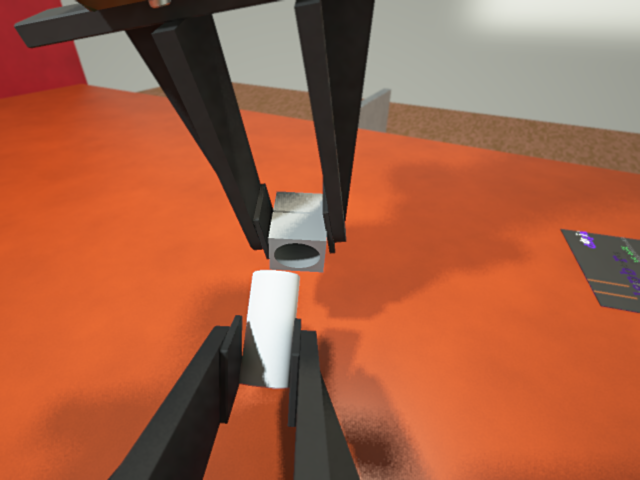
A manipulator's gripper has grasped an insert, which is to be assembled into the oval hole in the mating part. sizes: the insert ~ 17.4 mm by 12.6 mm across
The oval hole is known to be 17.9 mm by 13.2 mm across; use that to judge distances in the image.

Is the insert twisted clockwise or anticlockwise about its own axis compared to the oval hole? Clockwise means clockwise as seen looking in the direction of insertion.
anticlockwise
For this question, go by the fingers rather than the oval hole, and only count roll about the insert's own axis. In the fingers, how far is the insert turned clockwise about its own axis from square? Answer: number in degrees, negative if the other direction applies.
-12.3
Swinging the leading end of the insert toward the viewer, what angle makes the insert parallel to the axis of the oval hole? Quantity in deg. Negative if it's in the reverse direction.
-31.1
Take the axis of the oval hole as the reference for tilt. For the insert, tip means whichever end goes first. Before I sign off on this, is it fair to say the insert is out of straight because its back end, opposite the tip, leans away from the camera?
Yes
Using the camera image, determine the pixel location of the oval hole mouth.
(297, 255)
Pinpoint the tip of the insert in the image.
(276, 274)
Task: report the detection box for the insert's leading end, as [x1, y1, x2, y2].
[253, 270, 300, 278]
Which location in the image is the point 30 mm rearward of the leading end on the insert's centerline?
(266, 361)
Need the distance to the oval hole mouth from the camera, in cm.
13.7 cm
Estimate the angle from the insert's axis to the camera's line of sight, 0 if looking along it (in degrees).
78.0°
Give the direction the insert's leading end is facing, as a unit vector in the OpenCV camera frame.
[0.08, -0.95, 0.30]
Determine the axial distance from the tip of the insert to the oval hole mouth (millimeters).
10 mm
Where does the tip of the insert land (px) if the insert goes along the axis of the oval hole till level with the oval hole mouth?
(279, 254)
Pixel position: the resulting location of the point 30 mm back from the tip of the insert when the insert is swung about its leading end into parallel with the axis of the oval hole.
(267, 347)
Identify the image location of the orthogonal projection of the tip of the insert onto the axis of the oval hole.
(295, 275)
